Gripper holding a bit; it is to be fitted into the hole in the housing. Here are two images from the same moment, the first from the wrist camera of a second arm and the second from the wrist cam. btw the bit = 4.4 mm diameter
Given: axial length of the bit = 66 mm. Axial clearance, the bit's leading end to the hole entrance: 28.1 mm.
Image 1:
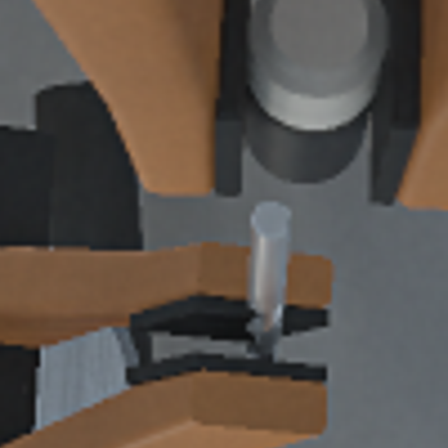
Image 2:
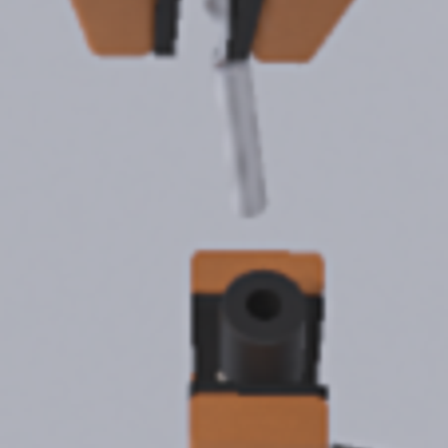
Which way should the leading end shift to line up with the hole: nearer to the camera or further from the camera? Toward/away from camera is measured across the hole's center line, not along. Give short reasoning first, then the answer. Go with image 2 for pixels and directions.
Image 2: leading end at (249, 205), hole at (264, 304)
Image 1: leading end at (271, 218), hole at (304, 127)
Let g be the gap along the axis, d the offset away from image 2's camera, and s the offset to the right in image 2
s ≈ -2.3 mm
In image 2 it looks 11.7 mm out along the axis: 0.49 g + 0.87 d + 0.01 s = 11.7
In image 1 it looks -2.0 mm across the axis (right is positive): 0.99 d - 0.13 s = -2.0
Solving: g = 28.0 mm, d = -2.3 mm
Answer: Further
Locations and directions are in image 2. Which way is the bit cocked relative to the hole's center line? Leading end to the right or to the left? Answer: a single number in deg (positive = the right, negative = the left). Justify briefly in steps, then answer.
Leading end at (249, 205)
30 mm back along its center line: (229, 54)
If it were straight, that would be at (253, 55)
The difference has a component of 24.3 px to the left
At about 9.35 px/mm, that's 24.3 / 9.35 = 2.6 mm
Its rear end leans asin(2.6 / 30) = 5° that way, so its leading end points to the right
Answer: 5
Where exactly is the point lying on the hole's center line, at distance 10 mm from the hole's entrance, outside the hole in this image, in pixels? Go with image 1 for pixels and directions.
(300, 154)
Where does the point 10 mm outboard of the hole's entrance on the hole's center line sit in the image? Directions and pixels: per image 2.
(265, 266)
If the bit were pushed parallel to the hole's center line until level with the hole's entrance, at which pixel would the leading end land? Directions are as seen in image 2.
(246, 319)
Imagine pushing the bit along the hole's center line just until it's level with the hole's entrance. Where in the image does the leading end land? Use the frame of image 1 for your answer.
(279, 149)
